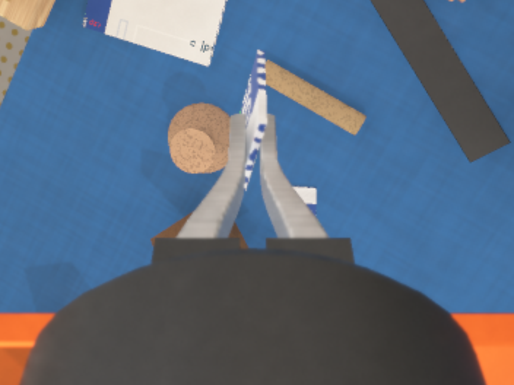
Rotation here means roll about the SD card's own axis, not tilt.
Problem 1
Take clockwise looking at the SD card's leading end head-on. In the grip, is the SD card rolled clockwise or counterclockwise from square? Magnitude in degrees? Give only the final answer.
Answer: counterclockwise, 12.8 deg
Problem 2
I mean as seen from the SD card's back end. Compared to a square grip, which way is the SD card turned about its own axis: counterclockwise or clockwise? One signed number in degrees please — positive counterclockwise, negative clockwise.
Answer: -12.8
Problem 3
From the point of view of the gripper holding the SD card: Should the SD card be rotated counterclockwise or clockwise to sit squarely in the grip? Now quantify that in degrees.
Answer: counterclockwise, 12.8 deg
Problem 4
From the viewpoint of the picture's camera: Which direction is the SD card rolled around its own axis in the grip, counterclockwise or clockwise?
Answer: clockwise
